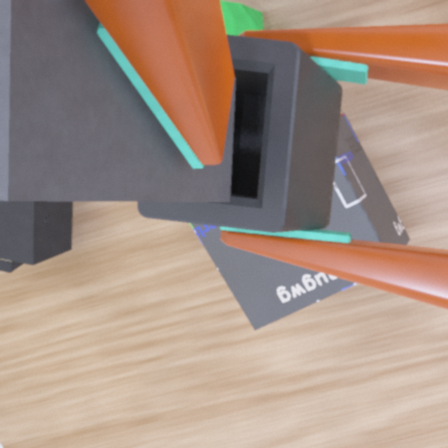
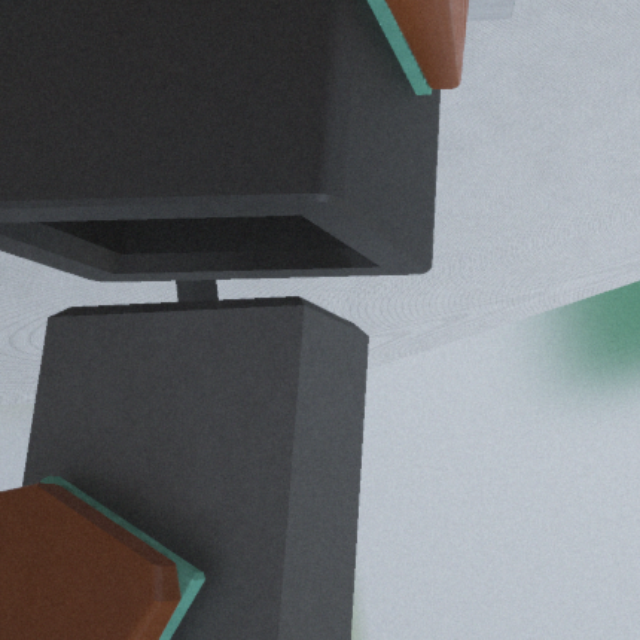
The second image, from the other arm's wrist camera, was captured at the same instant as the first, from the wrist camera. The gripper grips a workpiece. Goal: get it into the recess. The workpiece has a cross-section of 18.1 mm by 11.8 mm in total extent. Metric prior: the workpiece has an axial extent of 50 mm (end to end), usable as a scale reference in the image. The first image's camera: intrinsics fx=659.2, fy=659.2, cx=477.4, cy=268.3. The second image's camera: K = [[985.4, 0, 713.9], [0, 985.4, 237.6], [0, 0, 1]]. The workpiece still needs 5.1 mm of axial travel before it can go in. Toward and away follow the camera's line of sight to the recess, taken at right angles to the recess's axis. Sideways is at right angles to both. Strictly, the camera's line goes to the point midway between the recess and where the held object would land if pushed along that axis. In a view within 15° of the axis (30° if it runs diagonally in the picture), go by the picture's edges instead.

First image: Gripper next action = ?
Tilt the workpiece's tail end 2° away from the camera, pivoting on its tip. Move the workpiece 2.0 mm up in the image and 0.8 mm towards the camera. Then slide it straight in.
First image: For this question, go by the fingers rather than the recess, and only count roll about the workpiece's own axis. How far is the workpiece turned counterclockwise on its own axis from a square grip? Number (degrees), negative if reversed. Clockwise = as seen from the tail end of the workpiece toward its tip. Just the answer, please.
-6
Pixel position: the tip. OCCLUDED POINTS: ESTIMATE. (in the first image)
(194, 137)
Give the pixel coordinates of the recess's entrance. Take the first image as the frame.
(216, 130)
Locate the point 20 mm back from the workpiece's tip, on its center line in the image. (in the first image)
(126, 120)
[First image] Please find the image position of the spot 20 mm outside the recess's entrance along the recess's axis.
(152, 110)
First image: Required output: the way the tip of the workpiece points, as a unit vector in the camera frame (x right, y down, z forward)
[-0.02, -0.10, 0.99]
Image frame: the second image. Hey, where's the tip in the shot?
(221, 315)
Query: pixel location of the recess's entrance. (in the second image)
(196, 247)
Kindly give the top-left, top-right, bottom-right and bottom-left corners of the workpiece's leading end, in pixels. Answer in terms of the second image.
(70, 306), (298, 295), (354, 323), (154, 333)
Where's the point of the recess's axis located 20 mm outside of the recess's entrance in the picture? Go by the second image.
(167, 523)
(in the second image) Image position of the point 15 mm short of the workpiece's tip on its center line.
(200, 522)
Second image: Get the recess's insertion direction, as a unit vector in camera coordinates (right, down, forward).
[-0.02, -0.97, 0.25]
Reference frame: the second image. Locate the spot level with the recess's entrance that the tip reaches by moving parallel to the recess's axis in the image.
(227, 250)
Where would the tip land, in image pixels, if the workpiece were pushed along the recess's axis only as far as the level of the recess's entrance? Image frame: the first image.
(208, 141)
